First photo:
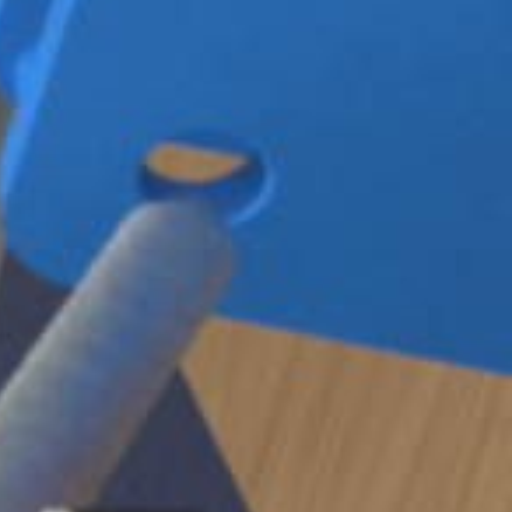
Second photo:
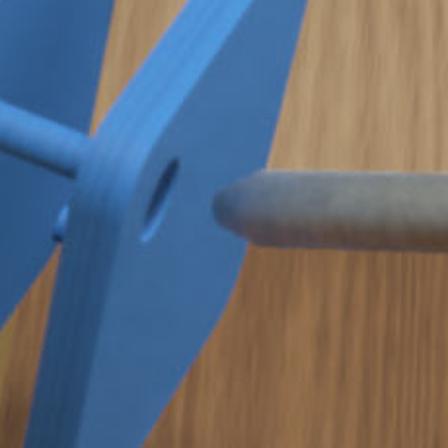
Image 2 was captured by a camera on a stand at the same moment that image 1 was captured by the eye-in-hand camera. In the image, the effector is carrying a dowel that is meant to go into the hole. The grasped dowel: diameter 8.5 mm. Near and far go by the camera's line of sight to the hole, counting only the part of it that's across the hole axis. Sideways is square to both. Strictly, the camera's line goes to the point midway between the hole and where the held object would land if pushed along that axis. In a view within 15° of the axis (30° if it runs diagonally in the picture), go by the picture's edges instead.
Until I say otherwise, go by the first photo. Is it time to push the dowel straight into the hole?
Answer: No. Swing the dowel's rear end 22° to the right and 11° away from the viewer, pivoting on its tip. Shift the dowel 1 mm to the right and 1 mm away from the viewer. Then slide it straight in.
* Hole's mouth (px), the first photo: (203,180)
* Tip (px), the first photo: (198,219)
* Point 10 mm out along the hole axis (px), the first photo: (220,258)
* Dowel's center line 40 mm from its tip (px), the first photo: (8,503)
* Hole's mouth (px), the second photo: (160,199)
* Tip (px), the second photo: (220,207)
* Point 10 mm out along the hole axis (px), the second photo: (243,232)
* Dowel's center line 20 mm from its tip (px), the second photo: (391,211)
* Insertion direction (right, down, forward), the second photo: [-0.88, -0.37, 0.29]
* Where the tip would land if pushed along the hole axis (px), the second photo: (165,185)
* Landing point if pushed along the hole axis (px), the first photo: (187,168)
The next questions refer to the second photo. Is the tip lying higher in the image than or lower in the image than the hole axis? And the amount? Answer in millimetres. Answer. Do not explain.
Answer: Higher, 2 mm
